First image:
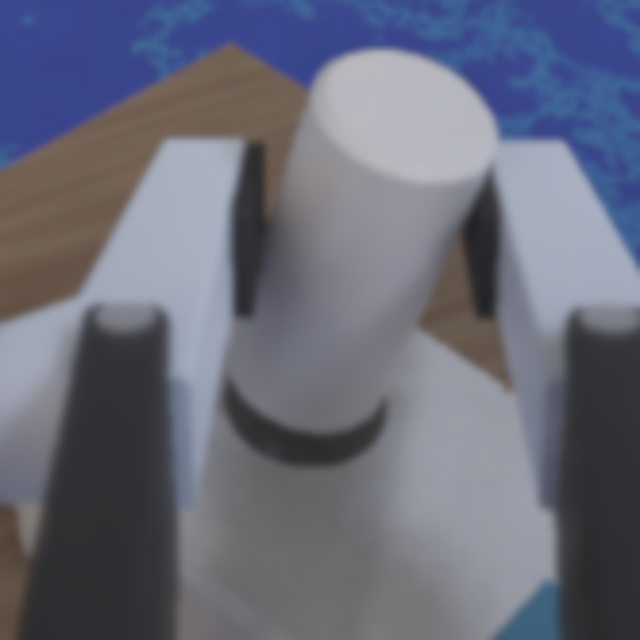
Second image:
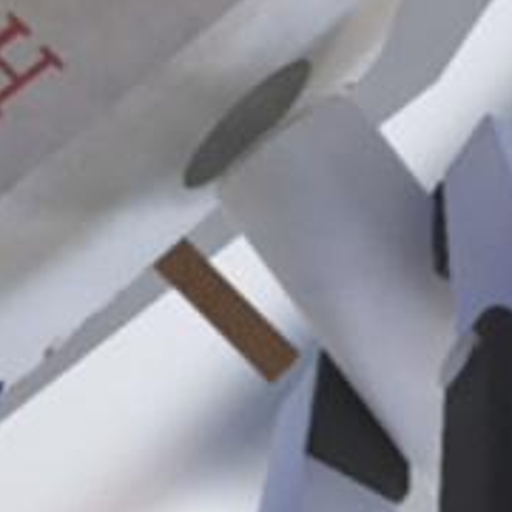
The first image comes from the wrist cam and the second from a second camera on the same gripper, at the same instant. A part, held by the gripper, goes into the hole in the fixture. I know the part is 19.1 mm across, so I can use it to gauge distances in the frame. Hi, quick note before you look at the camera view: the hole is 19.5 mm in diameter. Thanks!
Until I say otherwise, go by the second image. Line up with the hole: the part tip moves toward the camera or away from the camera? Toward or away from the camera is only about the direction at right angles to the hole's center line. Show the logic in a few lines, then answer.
The second image: leading end at (280, 141), hole at (248, 124)
The first image: leading end at (304, 372), hole at (305, 403)
Let g be the gap along the axis, d the offset away from the second image's camera, and s the offset downward in the second image
s ≈ -1.2 mm
In the second image it looks 3.8 mm out along the axis: 0.97 g + 0.25 d = 3.8
In the first image it looks 3.6 mm out along the axis: 0.66 g + 0.72 d - 0.21 s = 3.6
Solving: g = 3.6 mm, d = 1.4 mm
Answer: toward
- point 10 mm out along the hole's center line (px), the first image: (314, 345)
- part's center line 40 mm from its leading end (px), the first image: (404, 118)
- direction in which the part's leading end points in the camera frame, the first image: [-0.28, 0.75, 0.60]
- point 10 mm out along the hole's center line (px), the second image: (312, 187)
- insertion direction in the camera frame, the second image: [-0.71, -0.69, 0.13]
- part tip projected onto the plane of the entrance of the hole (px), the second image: (257, 119)
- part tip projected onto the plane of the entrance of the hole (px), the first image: (301, 392)
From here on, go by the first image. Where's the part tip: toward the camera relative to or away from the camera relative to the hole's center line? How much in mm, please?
away, 1.6 mm
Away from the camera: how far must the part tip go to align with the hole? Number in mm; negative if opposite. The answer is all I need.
-1.6
